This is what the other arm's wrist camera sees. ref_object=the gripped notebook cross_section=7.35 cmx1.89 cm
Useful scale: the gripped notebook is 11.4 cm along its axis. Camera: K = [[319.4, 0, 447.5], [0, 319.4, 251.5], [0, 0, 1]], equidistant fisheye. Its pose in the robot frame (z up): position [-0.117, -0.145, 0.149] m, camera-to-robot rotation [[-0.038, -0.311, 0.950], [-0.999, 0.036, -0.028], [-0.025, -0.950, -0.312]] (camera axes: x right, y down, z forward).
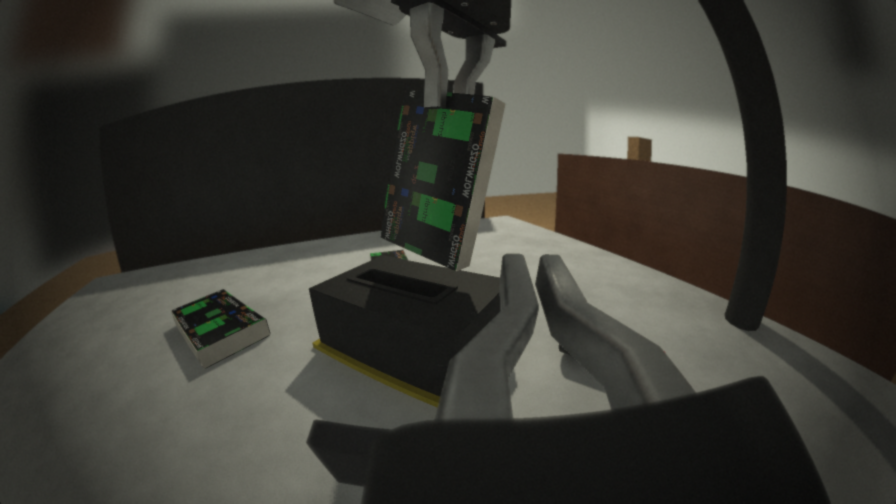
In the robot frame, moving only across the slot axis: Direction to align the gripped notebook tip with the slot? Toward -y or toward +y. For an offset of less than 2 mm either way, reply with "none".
+y
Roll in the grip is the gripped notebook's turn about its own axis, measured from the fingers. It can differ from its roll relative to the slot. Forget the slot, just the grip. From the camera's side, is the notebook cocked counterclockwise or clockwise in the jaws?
counterclockwise
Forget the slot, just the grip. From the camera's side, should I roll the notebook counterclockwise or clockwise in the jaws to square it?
clockwise
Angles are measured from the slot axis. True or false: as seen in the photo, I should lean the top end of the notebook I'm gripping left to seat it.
True
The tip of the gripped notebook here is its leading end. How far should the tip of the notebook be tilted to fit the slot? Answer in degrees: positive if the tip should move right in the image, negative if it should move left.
+12°
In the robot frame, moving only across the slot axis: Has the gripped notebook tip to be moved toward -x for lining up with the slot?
Yes
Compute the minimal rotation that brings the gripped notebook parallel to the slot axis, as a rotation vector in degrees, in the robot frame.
[-13, 1, 0]
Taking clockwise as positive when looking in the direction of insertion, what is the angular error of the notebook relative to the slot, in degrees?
4°
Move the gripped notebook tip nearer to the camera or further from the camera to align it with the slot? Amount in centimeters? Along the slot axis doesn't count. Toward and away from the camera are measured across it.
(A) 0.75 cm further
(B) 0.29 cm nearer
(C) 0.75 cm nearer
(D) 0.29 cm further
C
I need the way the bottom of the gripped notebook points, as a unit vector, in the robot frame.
[0.02, 0.22, -0.98]
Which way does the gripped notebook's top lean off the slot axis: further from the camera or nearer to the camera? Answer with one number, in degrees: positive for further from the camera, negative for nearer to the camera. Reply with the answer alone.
-2
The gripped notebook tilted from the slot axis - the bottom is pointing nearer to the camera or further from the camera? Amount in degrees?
Further, 2°
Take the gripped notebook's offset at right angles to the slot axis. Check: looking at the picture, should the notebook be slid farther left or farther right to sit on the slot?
Farther left
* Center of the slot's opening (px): (398, 281)
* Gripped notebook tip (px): (422, 250)
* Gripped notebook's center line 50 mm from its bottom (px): (434, 184)
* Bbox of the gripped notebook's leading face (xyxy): [379, 234, 470, 271]
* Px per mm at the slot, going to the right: 1.3
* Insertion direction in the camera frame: [0.03, 0.95, 0.31]
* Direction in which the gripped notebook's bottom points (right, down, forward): [-0.19, 0.93, 0.32]
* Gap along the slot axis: 2.00 cm
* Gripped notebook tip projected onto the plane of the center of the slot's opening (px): (423, 275)
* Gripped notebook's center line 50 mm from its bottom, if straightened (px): (419, 183)
